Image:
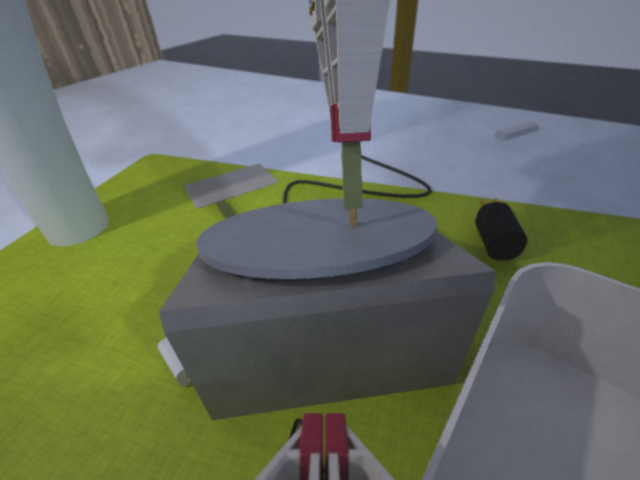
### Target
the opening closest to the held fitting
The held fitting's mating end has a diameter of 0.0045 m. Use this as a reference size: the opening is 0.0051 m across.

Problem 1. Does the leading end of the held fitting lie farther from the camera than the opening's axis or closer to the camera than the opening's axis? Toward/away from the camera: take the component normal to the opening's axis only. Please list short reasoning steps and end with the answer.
Leading end at (353, 225), opening at (361, 223)
Gap along the axis ≈ 1.1 mm
Pushed straight in, it lands at (353, 227)
Its miss has a component of 3.4 px closer to the camera
Scale that way ≈ 0.47 px/mm
Offset = 3.4 / 0.47 = 7.2 mm
Final answer: Closer

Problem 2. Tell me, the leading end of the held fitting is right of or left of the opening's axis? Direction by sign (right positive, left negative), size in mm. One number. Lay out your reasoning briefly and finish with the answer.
Leading end at (353, 225), opening at (361, 223)
Gap along the axis ≈ 1.1 mm
Pushed straight in, it lands at (353, 227)
Its miss has a component of 8.1 px left
Scale that way ≈ 1.67 px/mm
Offset = 8.1 / 1.67 = 4.9 mm
Final answer: -4.9

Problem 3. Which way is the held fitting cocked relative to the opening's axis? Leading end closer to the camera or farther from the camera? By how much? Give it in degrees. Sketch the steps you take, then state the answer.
If it were straight, the held fitting would be seen about 74° from end-on
It's seen about 76° from end-on
Its back end leans 76 - 74 = 2° farther from the camera, so its leading end points closer to the camera
Final answer: Closer, 2°
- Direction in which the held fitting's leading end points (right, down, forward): [0.06, 0.96, 0.27]
